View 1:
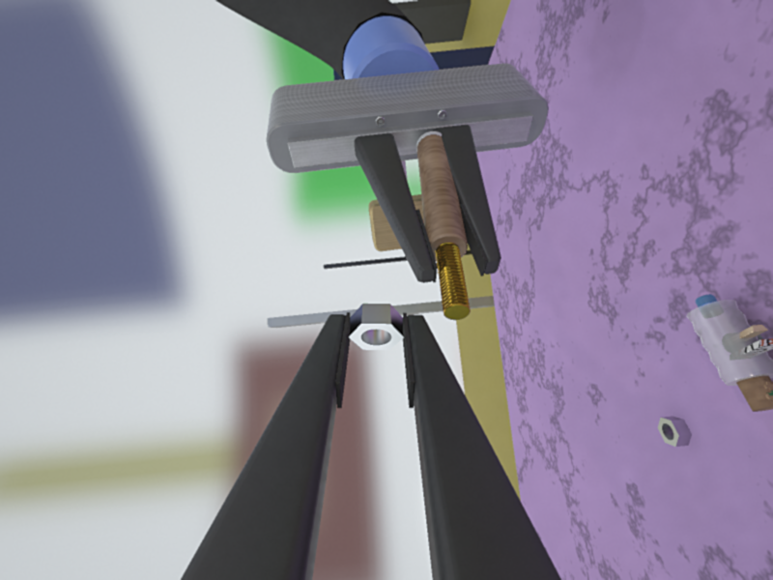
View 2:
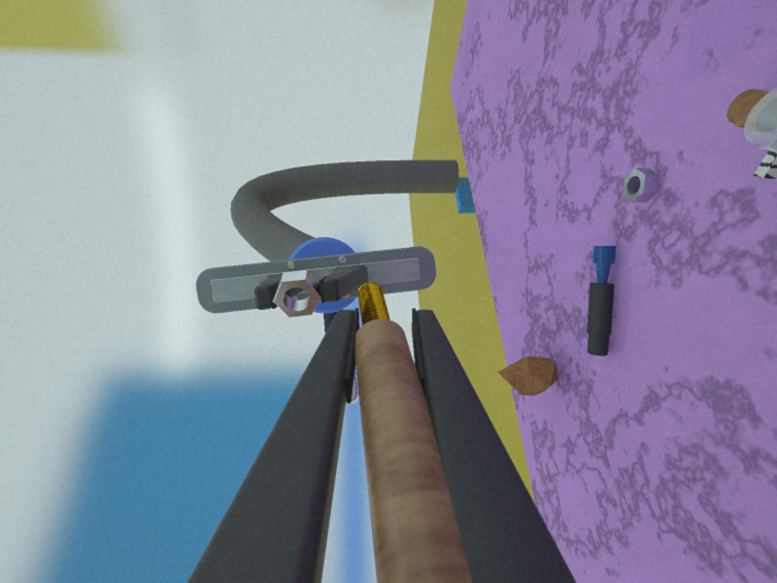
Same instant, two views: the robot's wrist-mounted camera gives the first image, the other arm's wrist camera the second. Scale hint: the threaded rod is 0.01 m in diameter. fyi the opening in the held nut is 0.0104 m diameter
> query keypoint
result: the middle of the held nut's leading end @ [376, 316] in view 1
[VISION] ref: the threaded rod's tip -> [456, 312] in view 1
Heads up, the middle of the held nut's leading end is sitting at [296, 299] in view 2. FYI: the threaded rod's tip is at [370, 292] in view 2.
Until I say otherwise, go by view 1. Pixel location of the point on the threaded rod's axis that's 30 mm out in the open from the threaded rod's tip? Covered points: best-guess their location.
[468, 392]

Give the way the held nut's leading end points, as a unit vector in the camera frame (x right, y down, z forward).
[0.00, -0.77, 0.64]

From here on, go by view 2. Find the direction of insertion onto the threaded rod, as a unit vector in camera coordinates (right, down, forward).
[0.14, 0.47, -0.87]

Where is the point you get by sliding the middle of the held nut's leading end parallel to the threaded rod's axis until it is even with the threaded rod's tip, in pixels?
[296, 302]

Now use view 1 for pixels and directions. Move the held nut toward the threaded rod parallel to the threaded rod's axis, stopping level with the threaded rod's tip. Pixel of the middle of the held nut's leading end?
[376, 311]

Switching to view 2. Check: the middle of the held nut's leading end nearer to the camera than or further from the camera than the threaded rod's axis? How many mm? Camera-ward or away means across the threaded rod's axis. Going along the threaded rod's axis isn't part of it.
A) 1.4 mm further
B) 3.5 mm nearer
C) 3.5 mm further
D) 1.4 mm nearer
C

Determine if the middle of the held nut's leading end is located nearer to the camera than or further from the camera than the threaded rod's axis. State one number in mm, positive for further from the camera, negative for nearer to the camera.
3.5

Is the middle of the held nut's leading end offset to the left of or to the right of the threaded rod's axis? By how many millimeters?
28.3 mm left

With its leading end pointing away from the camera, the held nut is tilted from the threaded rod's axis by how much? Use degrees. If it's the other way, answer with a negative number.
0

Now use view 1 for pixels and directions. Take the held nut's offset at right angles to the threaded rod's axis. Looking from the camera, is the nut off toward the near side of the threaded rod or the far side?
Near side

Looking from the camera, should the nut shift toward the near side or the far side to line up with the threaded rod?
Far side

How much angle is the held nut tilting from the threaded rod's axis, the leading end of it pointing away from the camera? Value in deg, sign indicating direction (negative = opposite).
0
